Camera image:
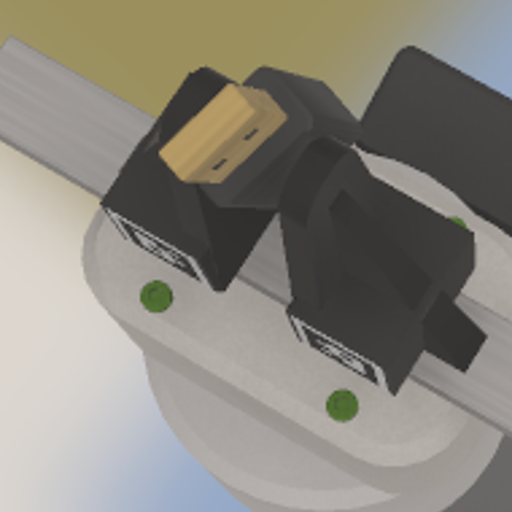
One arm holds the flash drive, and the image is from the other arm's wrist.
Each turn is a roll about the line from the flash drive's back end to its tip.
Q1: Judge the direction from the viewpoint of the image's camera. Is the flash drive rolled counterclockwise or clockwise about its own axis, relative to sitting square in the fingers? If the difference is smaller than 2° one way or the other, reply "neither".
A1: clockwise

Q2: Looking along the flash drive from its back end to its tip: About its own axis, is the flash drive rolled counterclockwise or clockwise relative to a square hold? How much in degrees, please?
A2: counterclockwise, 19.9°
